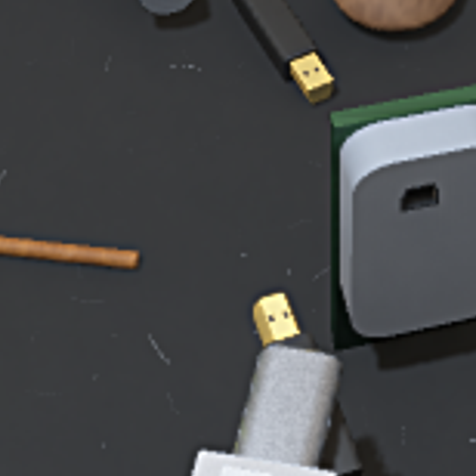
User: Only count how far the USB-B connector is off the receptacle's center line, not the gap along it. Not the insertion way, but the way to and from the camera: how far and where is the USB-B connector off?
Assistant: 14.0 mm too close to the camera

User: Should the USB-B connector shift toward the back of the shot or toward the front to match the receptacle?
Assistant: Toward the back

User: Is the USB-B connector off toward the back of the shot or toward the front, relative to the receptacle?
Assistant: Toward the front

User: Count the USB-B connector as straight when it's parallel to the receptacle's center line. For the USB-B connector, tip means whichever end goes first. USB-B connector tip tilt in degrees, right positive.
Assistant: -5.1

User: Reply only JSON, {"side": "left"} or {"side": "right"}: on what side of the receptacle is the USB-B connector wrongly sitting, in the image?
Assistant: {"side": "left"}

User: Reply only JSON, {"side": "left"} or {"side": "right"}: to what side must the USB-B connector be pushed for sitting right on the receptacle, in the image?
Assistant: {"side": "right"}

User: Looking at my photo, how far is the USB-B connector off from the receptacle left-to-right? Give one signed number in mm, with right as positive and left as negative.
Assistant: -41.4 mm

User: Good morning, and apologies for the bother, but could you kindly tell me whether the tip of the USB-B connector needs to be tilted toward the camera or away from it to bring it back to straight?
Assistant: Away
